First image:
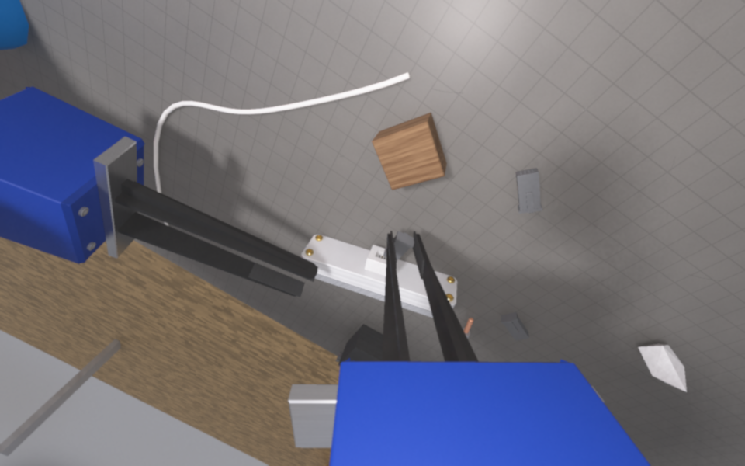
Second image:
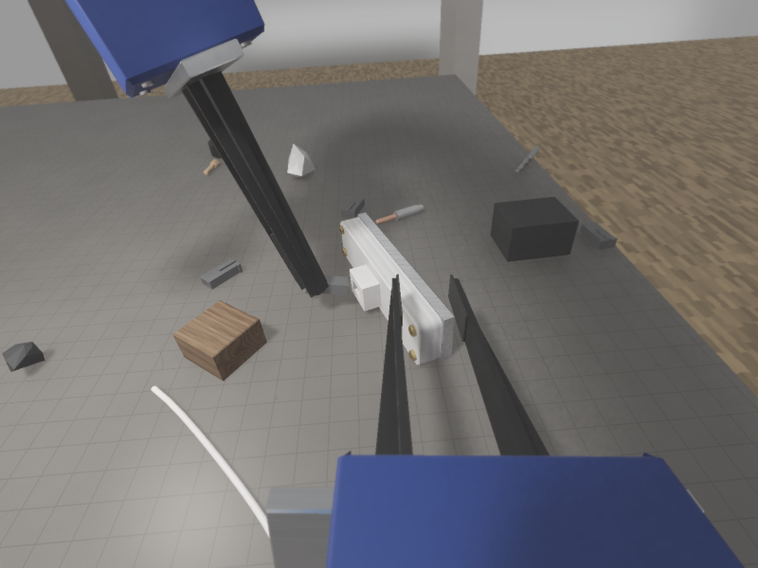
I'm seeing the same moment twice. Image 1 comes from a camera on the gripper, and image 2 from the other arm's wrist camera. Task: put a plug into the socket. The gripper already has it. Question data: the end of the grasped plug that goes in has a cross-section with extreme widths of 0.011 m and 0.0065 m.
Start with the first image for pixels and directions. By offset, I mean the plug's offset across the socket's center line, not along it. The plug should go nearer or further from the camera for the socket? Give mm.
Further, 1.2 mm.
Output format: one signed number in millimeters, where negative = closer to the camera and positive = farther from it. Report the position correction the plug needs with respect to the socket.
1.2
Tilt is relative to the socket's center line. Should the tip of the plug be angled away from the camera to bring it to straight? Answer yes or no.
no
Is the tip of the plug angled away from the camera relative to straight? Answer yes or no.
yes
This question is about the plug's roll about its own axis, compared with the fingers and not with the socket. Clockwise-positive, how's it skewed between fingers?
+14°
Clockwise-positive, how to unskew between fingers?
-14°
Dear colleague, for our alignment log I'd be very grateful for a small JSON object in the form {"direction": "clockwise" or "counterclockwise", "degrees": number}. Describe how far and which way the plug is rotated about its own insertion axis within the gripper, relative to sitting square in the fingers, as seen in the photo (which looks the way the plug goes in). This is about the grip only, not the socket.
{"direction": "clockwise", "degrees": 14}
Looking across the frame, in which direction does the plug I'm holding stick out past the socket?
To the right.
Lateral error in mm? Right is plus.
4.7 mm
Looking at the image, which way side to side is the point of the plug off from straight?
Left
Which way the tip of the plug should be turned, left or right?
It should be turned to the right.
